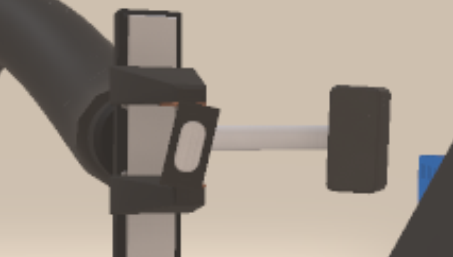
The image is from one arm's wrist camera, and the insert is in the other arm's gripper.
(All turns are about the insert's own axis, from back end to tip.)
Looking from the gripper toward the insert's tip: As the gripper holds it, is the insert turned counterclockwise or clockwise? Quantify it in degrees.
Counterclockwise, 12 degrees
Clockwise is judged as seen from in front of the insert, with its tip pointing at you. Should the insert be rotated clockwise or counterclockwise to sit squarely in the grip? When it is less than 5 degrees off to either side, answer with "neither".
Counterclockwise
